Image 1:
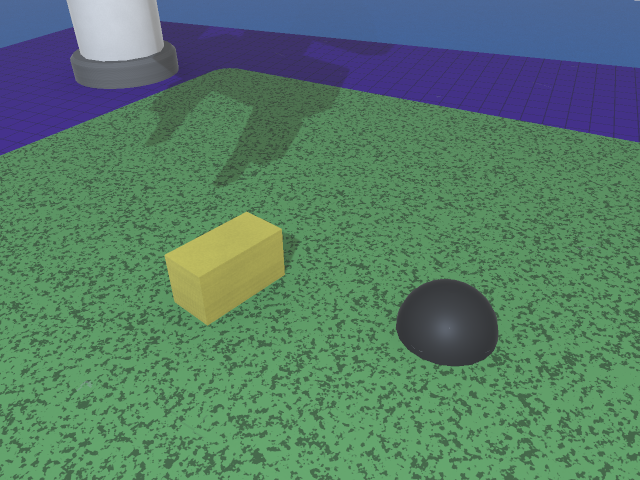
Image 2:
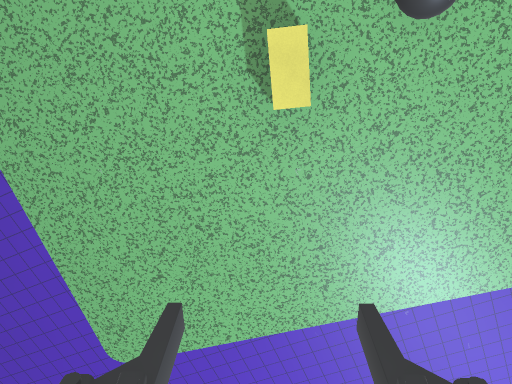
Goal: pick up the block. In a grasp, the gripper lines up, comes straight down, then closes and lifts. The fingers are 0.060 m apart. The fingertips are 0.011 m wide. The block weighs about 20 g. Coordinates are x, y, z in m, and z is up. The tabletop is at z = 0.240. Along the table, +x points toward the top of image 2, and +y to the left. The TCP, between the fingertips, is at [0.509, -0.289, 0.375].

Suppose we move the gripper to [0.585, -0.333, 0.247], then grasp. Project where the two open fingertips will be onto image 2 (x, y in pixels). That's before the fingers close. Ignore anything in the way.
[293, 70] and [393, 68]

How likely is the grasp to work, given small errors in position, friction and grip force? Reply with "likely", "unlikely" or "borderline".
unlikely

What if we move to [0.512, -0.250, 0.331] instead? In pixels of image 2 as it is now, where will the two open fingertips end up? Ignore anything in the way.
[121, 242] and [249, 242]

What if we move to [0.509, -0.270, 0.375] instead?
[130, 314] and [302, 315]

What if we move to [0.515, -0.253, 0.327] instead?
[129, 231] and [255, 231]
